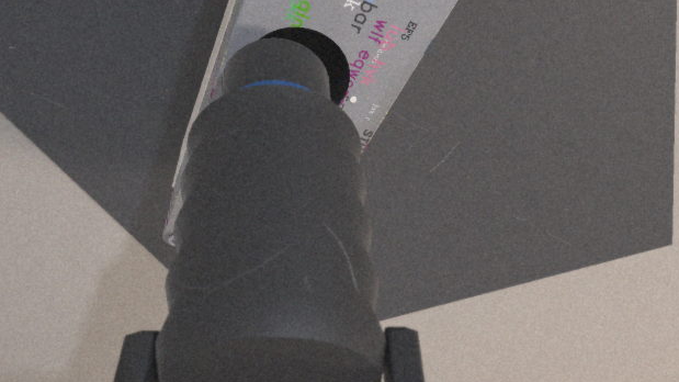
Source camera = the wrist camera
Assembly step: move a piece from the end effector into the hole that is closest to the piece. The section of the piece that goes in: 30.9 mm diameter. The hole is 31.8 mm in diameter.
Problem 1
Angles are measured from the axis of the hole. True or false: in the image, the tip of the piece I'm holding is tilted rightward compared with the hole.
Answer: False
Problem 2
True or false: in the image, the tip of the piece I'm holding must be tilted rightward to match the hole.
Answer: True
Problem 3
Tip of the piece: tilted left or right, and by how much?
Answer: Left by 2°
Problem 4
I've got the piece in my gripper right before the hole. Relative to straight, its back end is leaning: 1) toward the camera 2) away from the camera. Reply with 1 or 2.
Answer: 2
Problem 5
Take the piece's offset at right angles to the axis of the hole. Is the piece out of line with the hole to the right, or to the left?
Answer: left
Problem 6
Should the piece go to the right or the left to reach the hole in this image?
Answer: The right
